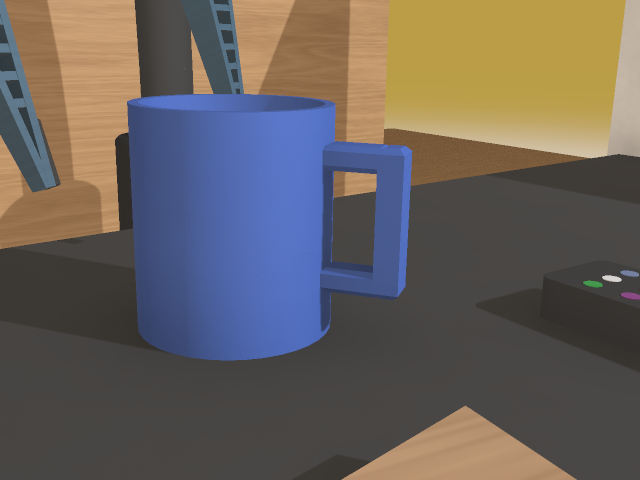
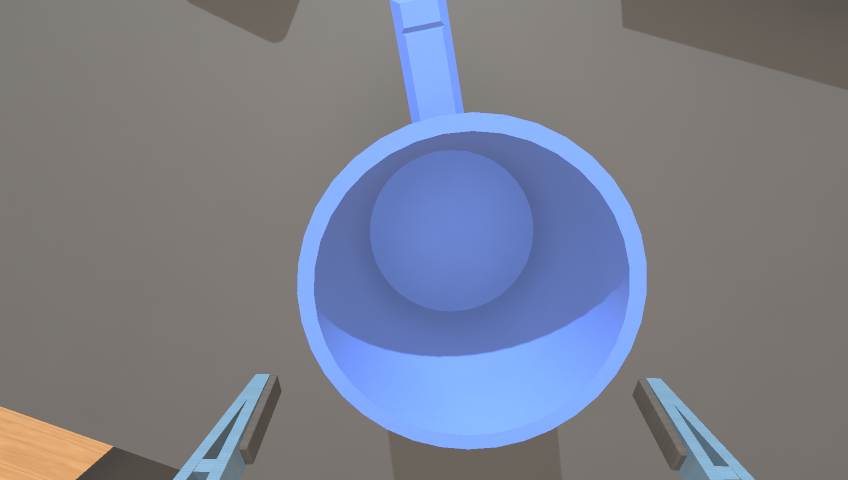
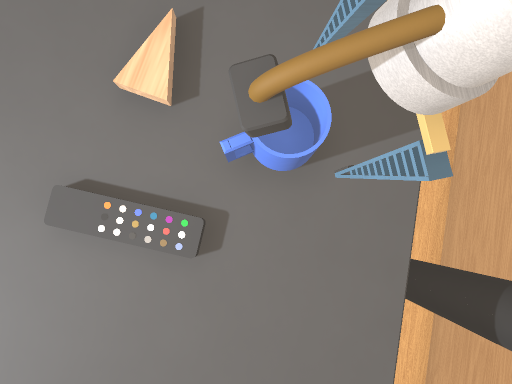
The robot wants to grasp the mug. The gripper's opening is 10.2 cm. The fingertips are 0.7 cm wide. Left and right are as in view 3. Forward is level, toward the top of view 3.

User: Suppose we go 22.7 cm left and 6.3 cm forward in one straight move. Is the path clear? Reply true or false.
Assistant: false
